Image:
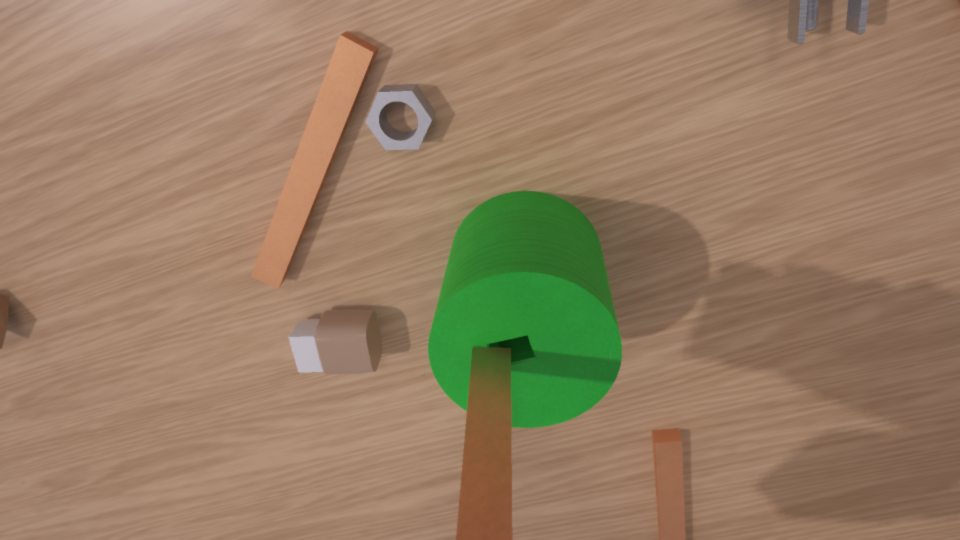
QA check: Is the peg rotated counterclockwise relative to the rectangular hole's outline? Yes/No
No
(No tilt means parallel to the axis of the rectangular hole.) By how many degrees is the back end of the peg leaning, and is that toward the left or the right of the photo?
1.9°, toward the right.
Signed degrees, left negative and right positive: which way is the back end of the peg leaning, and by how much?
+1.9°
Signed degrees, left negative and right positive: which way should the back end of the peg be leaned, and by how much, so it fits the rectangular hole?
-1.9°
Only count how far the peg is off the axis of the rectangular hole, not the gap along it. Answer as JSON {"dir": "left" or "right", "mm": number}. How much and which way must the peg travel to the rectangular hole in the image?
{"dir": "right", "mm": 5.0}
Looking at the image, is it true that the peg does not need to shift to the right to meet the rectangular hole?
No
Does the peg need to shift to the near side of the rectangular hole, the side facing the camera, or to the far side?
near
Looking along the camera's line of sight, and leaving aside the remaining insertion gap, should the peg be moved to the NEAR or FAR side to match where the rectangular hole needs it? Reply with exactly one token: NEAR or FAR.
NEAR
